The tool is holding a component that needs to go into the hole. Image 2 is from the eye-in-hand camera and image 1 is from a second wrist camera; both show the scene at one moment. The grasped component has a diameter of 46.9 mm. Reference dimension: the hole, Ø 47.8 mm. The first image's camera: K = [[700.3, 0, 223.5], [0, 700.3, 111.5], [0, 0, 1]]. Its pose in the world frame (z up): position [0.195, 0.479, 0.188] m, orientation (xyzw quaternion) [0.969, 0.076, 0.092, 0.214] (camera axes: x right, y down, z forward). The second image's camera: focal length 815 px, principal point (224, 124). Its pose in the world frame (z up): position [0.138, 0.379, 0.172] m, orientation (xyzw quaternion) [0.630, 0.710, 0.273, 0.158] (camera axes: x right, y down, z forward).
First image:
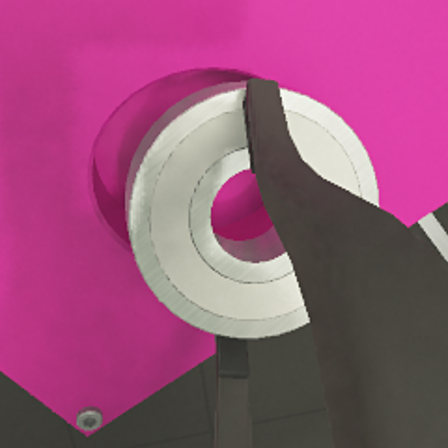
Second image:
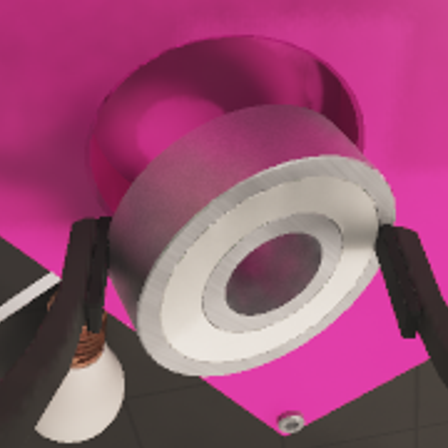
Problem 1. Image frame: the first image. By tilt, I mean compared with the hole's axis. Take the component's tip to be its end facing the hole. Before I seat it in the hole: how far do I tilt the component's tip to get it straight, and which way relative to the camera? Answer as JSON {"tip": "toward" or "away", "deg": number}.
{"tip": "toward", "deg": 18.2}
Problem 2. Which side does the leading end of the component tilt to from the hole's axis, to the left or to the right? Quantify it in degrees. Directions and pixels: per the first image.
Left, 7.1 deg
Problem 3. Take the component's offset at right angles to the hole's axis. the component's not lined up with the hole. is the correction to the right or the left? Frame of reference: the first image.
to the left
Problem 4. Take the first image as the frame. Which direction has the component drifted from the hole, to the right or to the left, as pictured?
It has drifted to the right.
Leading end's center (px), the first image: (242, 197)
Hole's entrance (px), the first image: (206, 176)
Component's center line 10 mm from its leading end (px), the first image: (253, 209)
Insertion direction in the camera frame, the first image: [-0.15, -0.43, 0.89]
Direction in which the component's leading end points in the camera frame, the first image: [-0.19, -0.11, 0.98]
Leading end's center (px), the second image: (234, 218)
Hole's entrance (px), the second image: (227, 157)
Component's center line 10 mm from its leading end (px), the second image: (262, 257)
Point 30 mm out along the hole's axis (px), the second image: (252, 283)
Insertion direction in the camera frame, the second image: [-0.12, -0.59, 0.80]
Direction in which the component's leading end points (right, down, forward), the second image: [-0.44, -0.56, 0.70]
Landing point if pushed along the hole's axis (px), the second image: (228, 183)
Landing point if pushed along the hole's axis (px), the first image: (234, 174)
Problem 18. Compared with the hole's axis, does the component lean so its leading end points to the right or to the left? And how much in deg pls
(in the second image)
Left, 18.7 deg
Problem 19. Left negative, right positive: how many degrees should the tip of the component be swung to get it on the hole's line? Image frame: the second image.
18.7°
